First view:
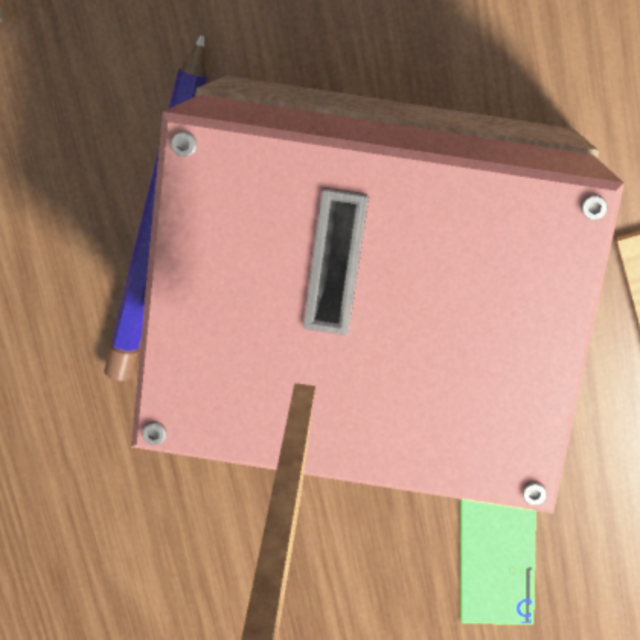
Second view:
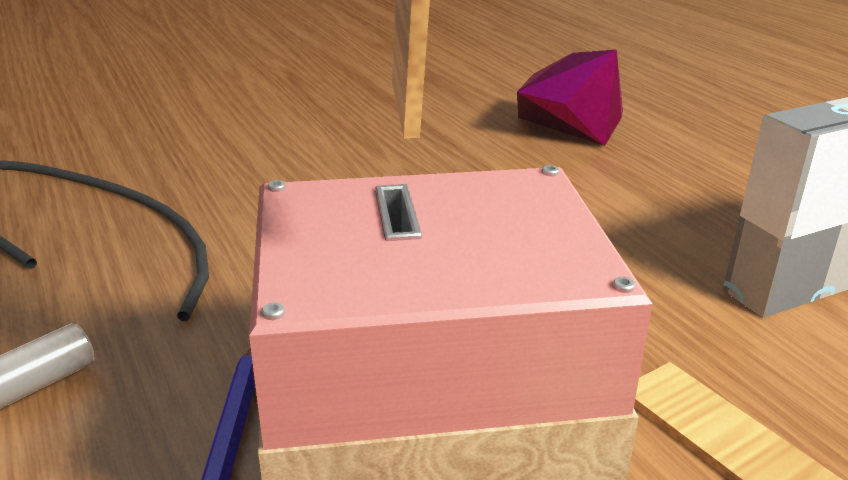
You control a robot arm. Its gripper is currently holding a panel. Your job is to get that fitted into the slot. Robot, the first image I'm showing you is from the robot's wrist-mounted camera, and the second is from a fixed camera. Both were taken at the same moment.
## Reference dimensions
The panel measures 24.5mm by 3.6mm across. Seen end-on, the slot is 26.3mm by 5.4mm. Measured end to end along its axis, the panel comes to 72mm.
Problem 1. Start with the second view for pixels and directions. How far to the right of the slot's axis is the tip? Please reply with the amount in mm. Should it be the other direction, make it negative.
2.2

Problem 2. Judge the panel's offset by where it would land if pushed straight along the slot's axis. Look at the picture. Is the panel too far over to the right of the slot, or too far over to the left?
right

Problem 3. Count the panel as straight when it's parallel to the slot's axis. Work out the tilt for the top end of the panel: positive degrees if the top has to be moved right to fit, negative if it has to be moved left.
-3°

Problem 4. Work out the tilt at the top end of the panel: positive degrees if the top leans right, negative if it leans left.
+3°

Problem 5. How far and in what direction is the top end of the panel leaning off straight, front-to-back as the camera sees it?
10° toward the camera

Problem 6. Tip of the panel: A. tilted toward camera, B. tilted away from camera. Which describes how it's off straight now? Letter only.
B

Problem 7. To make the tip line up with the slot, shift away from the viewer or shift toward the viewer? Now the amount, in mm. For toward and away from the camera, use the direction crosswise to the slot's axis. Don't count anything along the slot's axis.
21.7 mm away
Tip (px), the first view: (297, 442)
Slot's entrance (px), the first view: (334, 263)
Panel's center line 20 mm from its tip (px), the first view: (282, 522)
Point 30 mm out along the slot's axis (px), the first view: (320, 310)
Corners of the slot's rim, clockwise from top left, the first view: (330, 200), (356, 204), (338, 325), (313, 321)
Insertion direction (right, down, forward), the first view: [0.05, -0.23, 0.97]
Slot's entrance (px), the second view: (397, 208)
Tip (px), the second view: (405, 110)
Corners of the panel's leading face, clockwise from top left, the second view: (392, 83), (406, 83), (419, 138), (403, 139)
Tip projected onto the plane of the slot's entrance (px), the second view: (405, 247)
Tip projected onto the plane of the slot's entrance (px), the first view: (319, 361)
